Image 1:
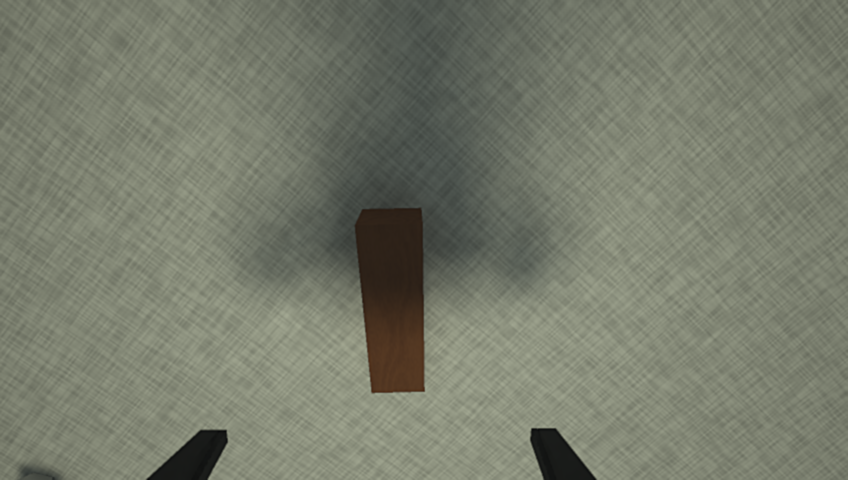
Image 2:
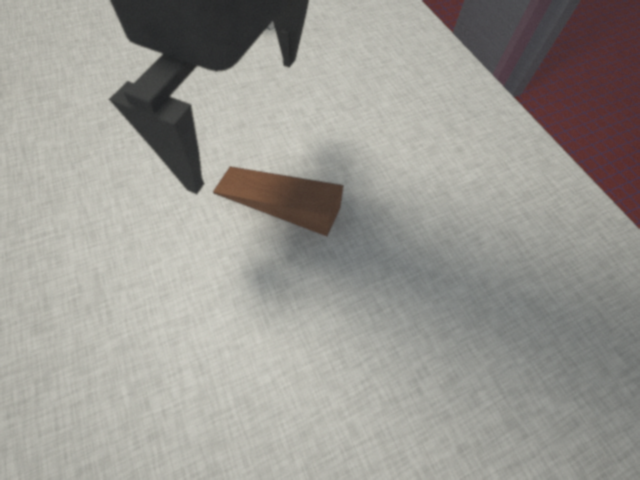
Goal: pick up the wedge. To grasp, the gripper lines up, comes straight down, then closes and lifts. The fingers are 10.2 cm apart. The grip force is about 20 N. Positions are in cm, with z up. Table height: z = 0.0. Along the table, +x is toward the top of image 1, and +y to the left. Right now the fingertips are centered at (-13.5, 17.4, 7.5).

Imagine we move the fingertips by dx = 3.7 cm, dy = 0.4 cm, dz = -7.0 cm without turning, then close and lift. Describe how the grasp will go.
It's held firmly, and lifts cleanly.

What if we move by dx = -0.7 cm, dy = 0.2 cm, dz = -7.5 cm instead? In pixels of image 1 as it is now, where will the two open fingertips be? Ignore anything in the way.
(282, 344) and (489, 345)

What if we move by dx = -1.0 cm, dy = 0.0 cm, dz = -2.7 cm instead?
(256, 410) and (512, 409)

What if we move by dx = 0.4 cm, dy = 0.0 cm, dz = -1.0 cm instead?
(237, 404) and (523, 404)

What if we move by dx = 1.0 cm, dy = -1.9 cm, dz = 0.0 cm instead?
(283, 408) and (588, 407)

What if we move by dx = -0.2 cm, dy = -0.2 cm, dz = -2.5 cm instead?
(258, 394) and (519, 393)

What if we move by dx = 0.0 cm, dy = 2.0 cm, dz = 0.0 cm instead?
(167, 436) and (471, 434)

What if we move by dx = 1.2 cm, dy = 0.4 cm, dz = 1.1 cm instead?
(198, 427) and (529, 426)

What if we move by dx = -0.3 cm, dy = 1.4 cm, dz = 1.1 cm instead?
(171, 467) and (493, 465)
